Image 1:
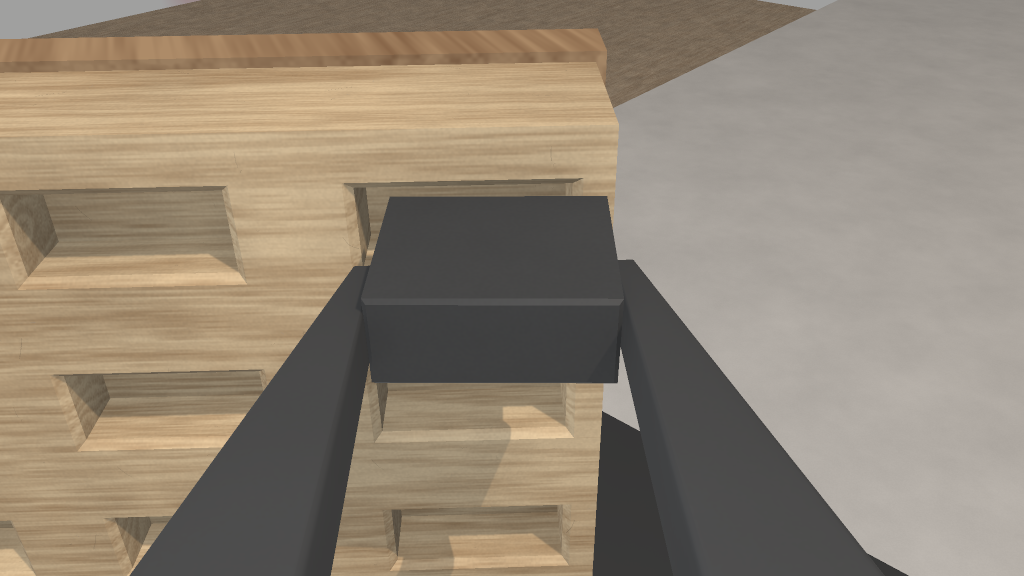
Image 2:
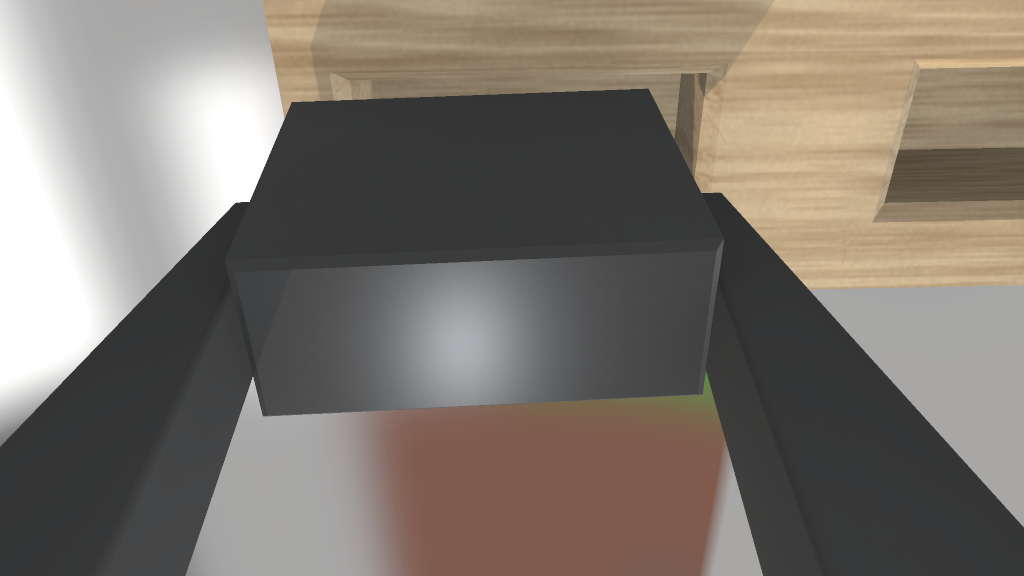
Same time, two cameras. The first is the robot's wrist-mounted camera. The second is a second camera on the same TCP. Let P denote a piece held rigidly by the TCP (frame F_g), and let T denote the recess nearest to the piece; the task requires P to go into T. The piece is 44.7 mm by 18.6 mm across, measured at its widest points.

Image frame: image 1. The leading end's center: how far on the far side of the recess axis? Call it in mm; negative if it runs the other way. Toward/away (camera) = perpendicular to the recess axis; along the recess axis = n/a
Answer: 0
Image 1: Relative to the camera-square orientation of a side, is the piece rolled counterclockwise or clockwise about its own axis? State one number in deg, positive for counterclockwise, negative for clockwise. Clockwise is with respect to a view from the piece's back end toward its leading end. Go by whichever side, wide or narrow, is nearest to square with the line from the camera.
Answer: 4
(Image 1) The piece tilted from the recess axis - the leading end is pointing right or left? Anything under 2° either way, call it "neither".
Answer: Right
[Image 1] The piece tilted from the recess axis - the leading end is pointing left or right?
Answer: Right
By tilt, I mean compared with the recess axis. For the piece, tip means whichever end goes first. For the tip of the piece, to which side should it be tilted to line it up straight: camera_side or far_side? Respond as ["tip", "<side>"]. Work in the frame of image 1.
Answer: ["tip", "far_side"]
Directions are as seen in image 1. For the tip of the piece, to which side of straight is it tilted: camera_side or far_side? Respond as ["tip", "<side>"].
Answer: ["tip", "camera_side"]
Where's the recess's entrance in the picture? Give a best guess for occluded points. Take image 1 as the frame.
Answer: (465, 231)
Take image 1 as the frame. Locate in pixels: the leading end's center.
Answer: (499, 233)
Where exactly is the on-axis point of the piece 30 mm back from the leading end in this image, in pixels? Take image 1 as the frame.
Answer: (494, 316)
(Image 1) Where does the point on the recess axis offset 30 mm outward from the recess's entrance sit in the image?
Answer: (462, 308)
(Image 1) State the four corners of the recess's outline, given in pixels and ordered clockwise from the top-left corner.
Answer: (352, 191), (573, 187), (571, 269), (362, 274)
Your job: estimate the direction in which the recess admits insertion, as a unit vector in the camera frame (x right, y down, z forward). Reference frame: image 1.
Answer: [-0.03, -0.53, 0.85]
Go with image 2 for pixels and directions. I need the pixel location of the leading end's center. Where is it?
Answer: (474, 160)
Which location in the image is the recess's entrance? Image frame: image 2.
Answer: (529, 153)
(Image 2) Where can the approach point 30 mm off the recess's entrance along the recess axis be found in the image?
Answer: (536, 284)
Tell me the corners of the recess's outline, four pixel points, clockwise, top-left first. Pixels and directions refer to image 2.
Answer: (347, 86), (710, 79), (693, 213), (365, 220)
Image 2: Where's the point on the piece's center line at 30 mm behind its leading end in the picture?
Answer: (479, 286)
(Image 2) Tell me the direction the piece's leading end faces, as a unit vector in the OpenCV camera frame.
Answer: [-0.05, -0.56, 0.83]
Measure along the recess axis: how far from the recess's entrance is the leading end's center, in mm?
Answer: 1 mm
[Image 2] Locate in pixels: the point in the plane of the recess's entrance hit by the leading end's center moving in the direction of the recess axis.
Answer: (474, 155)
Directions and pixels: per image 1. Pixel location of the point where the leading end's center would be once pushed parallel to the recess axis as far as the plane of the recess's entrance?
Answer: (499, 230)
